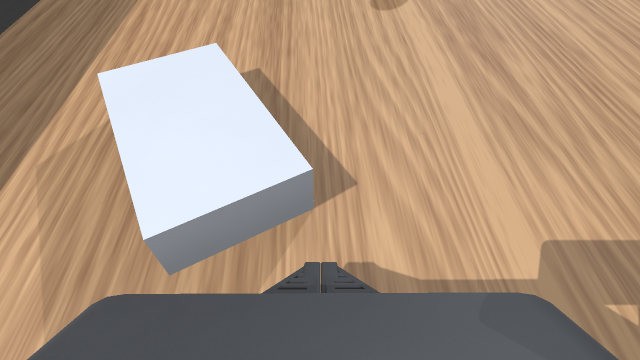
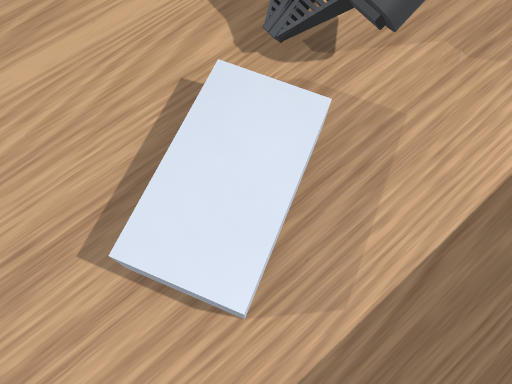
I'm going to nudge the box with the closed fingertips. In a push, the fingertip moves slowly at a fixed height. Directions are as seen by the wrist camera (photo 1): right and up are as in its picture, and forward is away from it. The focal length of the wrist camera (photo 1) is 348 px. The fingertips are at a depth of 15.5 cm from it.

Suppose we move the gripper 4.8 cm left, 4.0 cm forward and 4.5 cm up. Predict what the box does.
It slides along with almost no turn.
